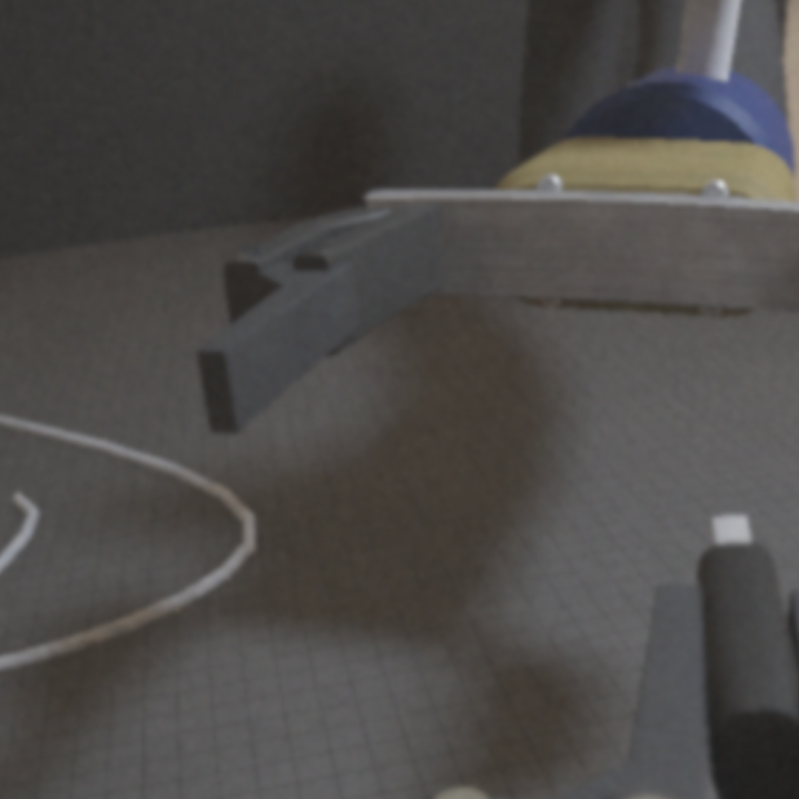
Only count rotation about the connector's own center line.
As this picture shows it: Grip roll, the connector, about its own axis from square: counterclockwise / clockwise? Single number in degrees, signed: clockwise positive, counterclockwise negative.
-4
